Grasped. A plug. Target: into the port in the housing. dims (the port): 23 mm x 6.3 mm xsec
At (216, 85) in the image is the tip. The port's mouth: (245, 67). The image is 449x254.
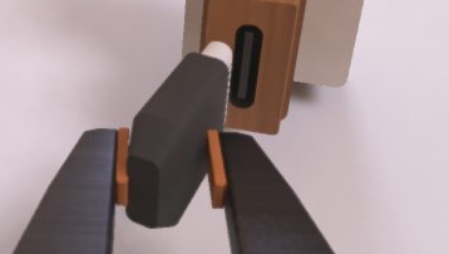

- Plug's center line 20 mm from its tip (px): (181, 135)
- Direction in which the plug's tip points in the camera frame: [0.47, -0.39, 0.79]
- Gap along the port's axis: 8 mm
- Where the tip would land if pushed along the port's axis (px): (220, 67)
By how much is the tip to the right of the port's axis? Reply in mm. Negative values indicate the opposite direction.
-6
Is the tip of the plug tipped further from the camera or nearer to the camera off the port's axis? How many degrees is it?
1.1° nearer
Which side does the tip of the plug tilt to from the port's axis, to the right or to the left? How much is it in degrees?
13.6° right
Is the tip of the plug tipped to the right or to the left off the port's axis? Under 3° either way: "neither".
Right
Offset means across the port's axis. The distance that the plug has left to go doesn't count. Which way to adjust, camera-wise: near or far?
Near.
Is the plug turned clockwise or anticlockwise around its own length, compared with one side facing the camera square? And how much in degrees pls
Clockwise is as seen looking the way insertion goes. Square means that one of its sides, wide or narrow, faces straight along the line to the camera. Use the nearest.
23.7° anticlockwise
